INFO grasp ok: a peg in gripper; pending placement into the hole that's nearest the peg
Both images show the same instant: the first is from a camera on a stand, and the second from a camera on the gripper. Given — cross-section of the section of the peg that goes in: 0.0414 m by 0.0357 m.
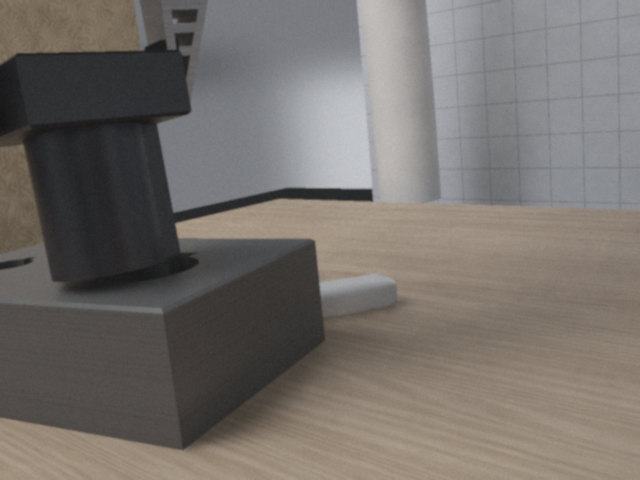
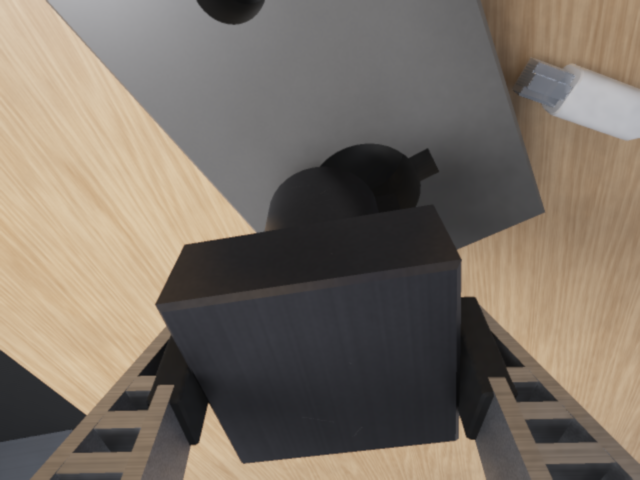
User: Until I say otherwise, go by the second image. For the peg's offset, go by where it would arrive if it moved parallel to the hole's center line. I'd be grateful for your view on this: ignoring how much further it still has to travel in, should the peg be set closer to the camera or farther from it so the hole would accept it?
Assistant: closer
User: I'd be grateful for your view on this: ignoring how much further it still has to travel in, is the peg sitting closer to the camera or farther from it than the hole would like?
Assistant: farther
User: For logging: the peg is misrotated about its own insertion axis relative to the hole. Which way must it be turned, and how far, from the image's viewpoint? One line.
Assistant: counterclockwise 21 degrees
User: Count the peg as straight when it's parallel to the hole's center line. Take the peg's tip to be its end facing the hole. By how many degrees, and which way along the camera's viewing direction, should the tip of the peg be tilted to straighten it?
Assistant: 6° toward the camera
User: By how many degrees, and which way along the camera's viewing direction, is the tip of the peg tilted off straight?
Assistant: 6° away from the camera
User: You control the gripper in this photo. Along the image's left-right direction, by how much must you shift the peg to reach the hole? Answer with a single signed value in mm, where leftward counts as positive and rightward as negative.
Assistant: -14.1 mm
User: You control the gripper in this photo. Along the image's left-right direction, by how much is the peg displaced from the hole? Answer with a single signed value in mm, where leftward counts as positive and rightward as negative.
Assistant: +14.1 mm
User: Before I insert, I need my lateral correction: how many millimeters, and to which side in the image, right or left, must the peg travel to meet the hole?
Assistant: 14.1 mm, right
